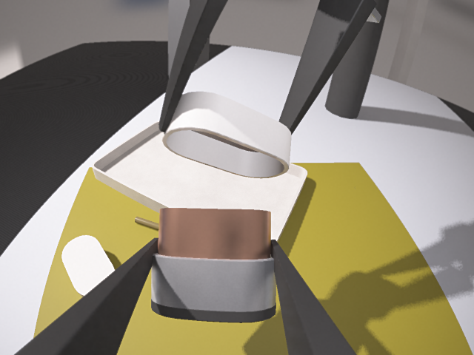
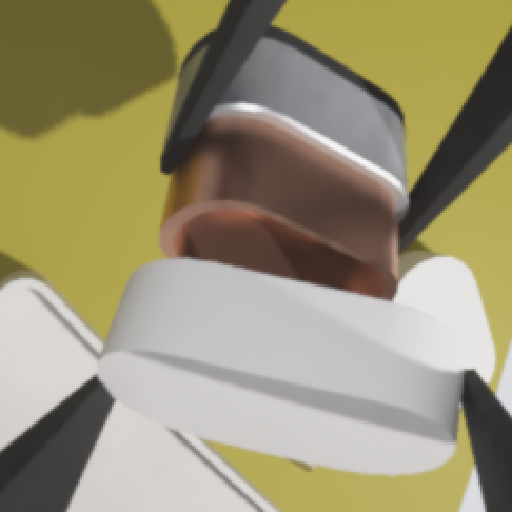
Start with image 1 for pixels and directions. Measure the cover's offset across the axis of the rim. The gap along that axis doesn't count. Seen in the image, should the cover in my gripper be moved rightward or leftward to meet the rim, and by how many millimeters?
Leftward, 4.8 mm
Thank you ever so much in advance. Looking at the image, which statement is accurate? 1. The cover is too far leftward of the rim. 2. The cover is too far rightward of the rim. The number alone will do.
2
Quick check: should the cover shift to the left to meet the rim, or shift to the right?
It should shift to the left.
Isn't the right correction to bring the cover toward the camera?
No
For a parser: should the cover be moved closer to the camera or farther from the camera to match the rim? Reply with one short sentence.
It should be moved farther from the camera.
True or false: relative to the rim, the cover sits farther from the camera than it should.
False
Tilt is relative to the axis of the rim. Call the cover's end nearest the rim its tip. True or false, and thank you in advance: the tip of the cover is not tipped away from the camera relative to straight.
True
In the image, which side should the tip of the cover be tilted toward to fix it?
Right
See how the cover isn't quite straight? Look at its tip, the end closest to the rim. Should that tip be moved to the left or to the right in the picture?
Right
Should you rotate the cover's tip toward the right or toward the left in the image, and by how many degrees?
Toward the right, 8°
